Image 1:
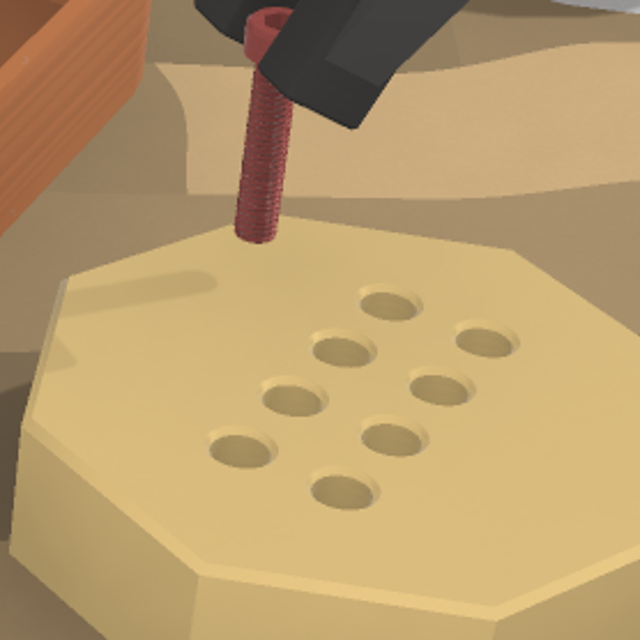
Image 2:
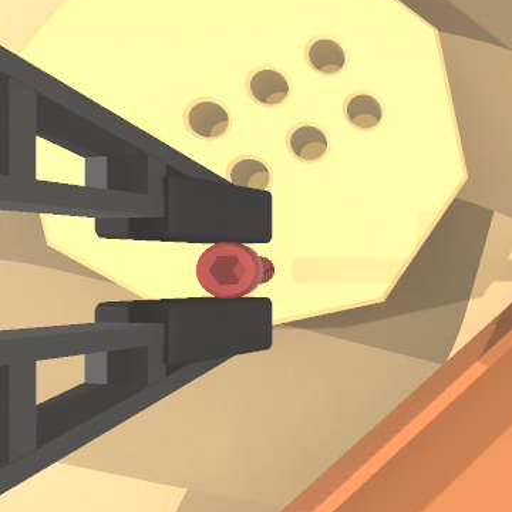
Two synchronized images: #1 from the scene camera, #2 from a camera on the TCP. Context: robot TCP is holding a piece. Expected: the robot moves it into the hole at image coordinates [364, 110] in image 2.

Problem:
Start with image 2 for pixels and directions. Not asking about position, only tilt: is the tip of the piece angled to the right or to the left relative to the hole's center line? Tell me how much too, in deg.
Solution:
1° left

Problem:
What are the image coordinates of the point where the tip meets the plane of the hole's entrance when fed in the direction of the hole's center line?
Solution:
[264, 270]

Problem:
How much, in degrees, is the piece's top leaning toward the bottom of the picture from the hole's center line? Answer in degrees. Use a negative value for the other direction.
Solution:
0

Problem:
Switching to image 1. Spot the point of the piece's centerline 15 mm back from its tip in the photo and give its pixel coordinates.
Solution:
[270, 116]

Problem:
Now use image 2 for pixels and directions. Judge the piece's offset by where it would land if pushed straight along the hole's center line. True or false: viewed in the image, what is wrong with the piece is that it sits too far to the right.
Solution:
False

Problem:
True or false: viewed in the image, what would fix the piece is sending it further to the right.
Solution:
True

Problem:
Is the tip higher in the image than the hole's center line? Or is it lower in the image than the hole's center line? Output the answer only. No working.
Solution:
Lower

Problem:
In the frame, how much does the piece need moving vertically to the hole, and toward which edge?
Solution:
30.9 mm, toward the top edge

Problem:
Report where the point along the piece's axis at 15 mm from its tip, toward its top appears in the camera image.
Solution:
[243, 270]

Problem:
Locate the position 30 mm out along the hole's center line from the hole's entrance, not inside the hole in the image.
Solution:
[360, 59]

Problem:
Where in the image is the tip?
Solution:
[259, 270]

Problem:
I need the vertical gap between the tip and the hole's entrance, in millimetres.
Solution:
5.2

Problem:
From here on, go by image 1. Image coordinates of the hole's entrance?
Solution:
[241, 446]

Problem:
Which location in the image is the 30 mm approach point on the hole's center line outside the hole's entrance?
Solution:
[278, 199]

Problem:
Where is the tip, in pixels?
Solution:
[254, 233]

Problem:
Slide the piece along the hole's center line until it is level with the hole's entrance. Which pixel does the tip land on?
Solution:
[249, 272]

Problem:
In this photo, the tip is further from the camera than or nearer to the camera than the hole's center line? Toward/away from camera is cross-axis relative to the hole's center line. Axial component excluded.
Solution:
Further
